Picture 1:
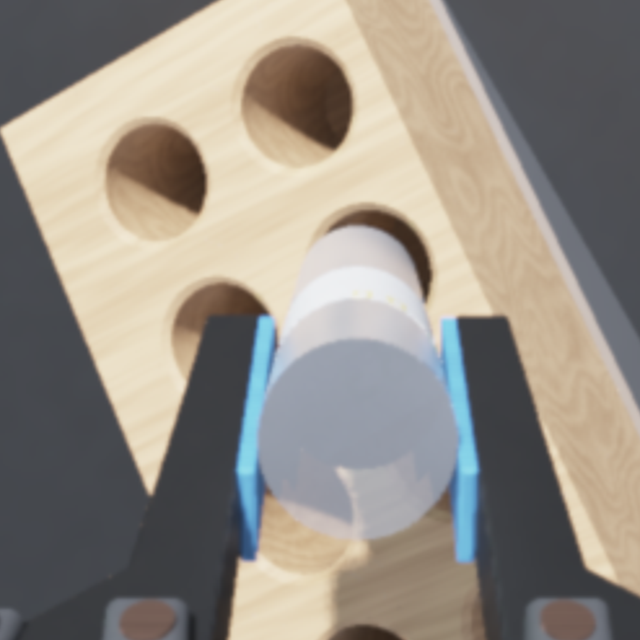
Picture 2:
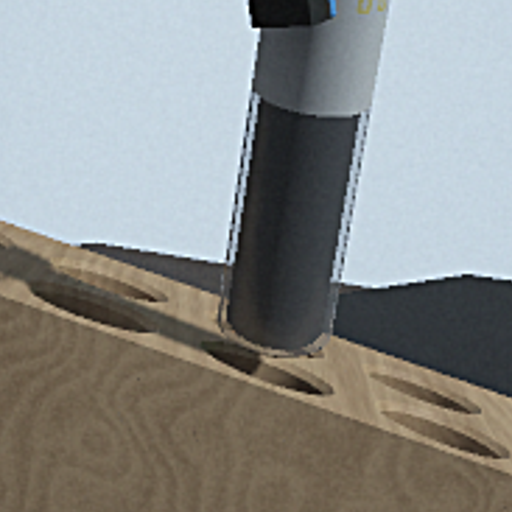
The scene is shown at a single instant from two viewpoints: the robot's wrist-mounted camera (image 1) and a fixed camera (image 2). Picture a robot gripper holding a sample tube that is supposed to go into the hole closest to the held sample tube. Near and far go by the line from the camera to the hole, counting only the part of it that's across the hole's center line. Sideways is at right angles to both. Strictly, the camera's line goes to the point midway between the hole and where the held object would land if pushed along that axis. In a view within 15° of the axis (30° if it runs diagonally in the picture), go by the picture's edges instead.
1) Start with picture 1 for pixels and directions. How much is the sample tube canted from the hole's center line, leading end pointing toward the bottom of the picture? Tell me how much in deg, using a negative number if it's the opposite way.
-9
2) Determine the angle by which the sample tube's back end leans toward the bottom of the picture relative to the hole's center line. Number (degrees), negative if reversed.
+9
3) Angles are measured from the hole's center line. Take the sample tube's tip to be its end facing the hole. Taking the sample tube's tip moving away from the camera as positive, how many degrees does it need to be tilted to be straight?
-20°
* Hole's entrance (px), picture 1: [369, 273]
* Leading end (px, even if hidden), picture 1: [357, 285]
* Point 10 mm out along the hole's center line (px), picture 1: [348, 282]
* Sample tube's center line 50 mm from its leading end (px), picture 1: [357, 347]
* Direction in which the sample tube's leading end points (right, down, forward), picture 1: [0.00, 0.00, 1.00]
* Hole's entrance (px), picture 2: [267, 367]
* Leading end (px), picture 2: [273, 330]
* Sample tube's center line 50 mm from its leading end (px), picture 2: [314, 74]
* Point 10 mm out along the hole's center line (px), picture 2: [284, 315]
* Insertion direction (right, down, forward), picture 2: [-0.32, 0.95, -0.02]
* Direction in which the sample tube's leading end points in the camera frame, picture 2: [-0.13, 0.94, 0.30]
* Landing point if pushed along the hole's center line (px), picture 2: [261, 365]
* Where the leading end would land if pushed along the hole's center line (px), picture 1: [371, 280]
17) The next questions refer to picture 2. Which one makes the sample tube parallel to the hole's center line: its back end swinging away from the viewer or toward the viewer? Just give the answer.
Away
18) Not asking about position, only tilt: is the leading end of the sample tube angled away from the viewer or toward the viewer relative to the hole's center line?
Away
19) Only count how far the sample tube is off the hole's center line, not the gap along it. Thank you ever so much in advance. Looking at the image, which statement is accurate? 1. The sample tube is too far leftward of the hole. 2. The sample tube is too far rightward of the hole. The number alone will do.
1
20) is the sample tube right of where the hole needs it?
no
